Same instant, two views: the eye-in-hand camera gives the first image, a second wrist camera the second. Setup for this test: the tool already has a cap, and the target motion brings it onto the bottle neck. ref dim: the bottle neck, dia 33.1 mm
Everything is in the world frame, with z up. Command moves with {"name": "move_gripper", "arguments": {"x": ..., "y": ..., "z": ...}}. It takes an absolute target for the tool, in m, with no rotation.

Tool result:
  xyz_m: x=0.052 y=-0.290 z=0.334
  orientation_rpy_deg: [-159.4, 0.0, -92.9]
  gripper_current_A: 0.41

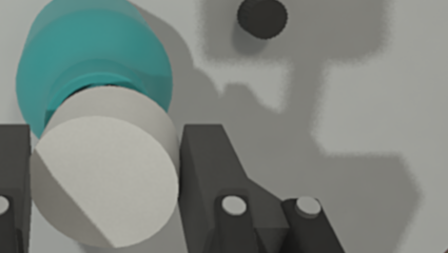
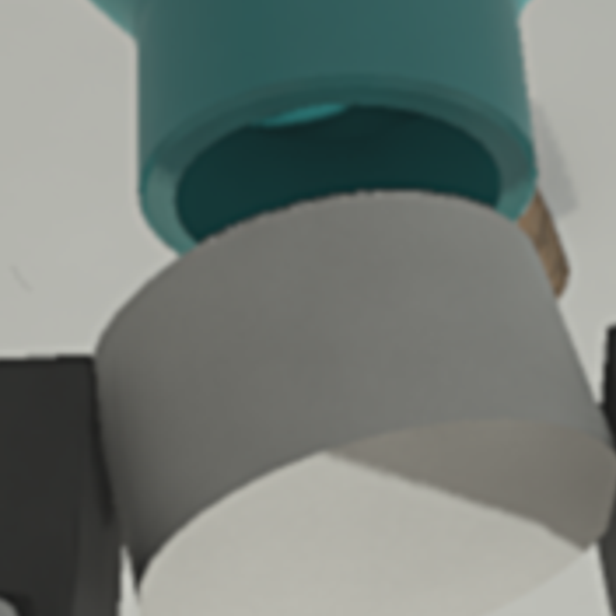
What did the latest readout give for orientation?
[-159.4, 0.0, -92.9]
